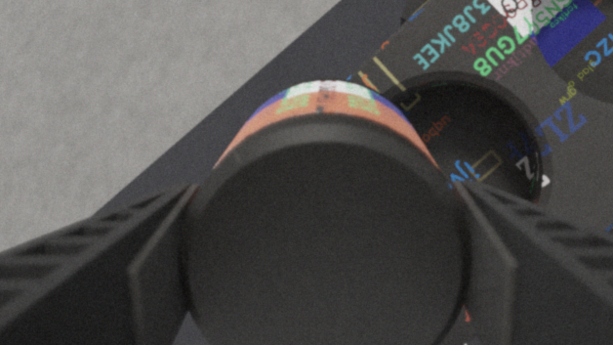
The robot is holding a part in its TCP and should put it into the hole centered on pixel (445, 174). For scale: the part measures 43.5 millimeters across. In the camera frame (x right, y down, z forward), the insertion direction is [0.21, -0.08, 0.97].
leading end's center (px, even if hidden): [328, 168]
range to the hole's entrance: 14.3 cm
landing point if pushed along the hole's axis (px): [336, 166]
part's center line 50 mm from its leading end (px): [326, 257]
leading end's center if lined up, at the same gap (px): [443, 177]

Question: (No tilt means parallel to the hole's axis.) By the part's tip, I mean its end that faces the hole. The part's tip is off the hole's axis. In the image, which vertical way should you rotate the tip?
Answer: Down

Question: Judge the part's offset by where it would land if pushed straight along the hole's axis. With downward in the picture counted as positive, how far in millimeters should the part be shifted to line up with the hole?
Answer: +1.5 mm
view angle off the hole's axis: 6.9 deg

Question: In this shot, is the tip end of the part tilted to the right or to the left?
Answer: It's tilted to the left.
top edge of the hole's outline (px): [446, 79]
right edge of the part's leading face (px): [412, 165]
